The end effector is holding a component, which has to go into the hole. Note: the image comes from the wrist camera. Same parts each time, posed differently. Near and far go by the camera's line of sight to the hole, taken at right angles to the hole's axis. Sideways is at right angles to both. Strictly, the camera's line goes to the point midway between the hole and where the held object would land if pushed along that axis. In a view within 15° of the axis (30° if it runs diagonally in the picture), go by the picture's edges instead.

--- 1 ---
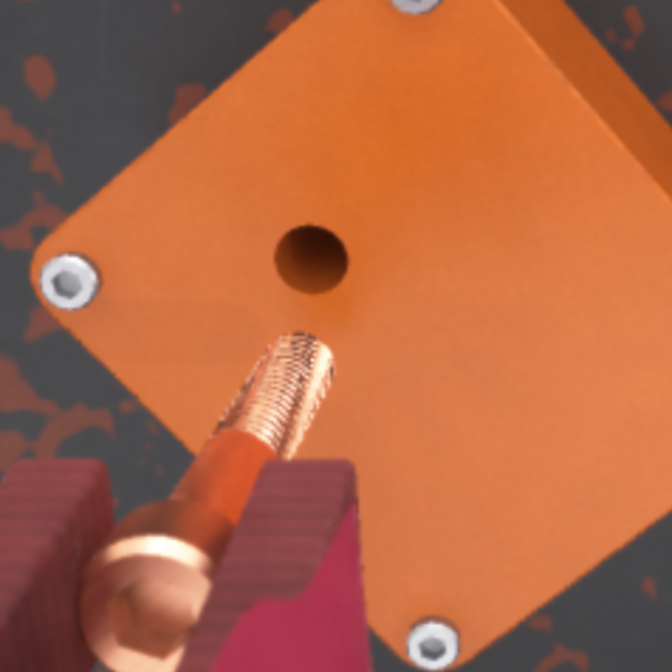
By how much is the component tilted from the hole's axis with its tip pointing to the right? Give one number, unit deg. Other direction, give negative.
2
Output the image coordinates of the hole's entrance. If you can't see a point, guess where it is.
[311, 260]

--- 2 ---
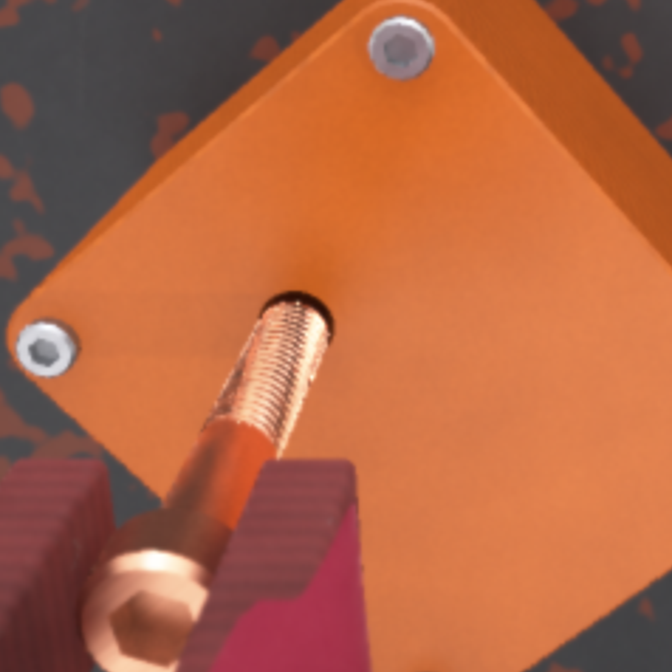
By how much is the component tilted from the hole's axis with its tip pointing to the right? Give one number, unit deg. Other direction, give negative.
0
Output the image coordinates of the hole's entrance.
[296, 325]

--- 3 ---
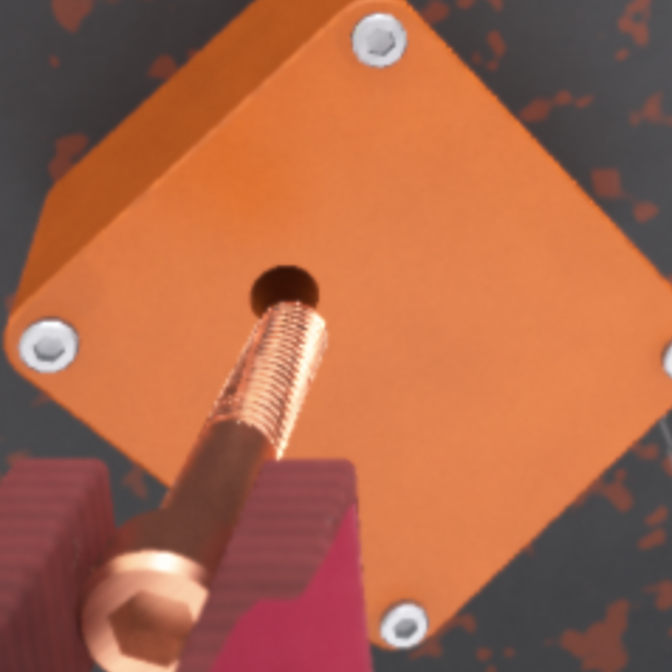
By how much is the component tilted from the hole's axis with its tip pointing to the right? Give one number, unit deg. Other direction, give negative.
17
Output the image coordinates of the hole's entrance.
[284, 296]

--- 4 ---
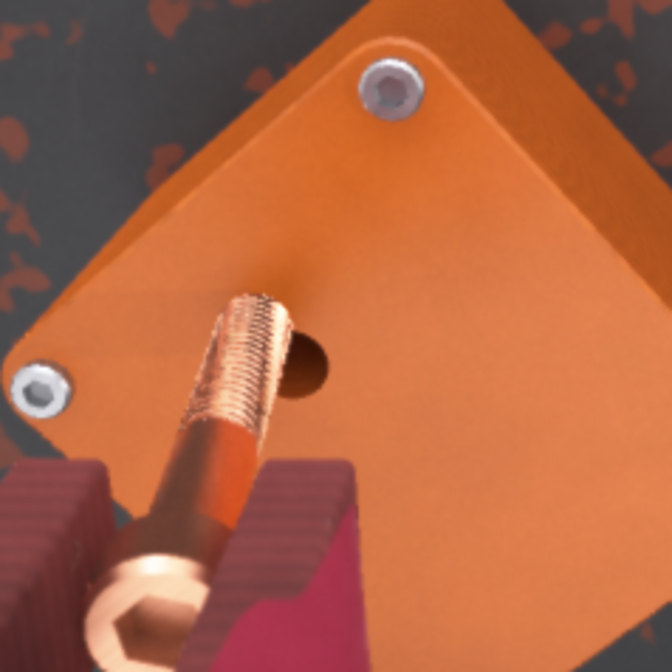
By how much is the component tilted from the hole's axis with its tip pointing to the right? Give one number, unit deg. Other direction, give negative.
-5
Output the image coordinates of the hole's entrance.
[290, 365]

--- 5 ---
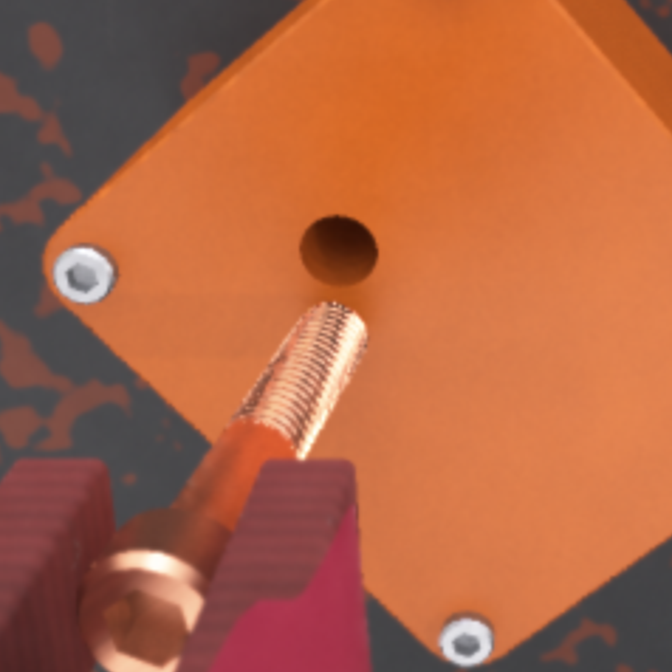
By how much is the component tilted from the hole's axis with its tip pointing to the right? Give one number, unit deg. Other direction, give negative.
5
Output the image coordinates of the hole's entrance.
[338, 251]

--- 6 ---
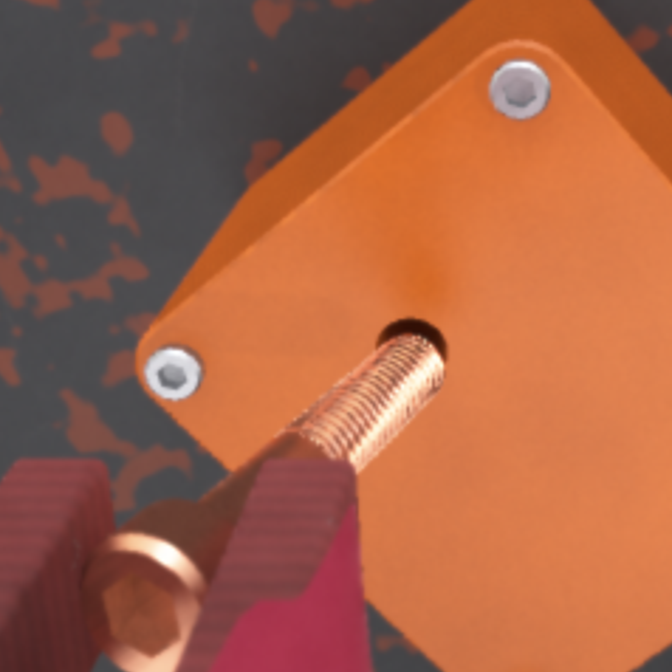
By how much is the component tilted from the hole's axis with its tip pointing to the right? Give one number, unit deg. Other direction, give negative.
18
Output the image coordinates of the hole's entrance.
[411, 351]

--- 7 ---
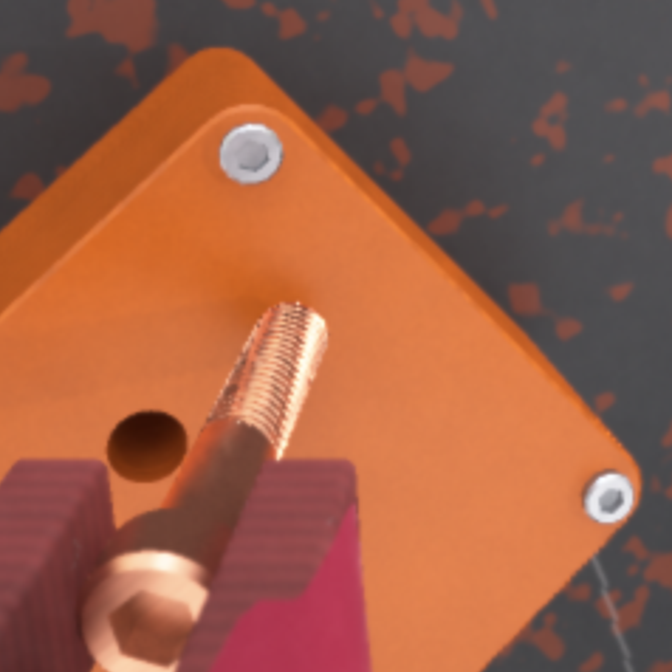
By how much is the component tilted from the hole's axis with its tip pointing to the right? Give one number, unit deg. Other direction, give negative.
20
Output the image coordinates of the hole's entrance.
[147, 446]

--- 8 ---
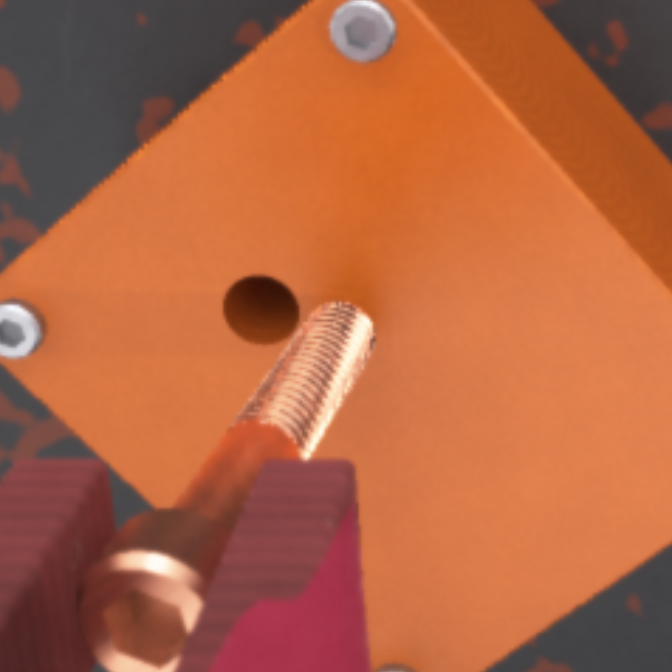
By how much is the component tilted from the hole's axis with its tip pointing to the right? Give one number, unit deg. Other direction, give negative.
5
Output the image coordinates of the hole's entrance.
[261, 310]
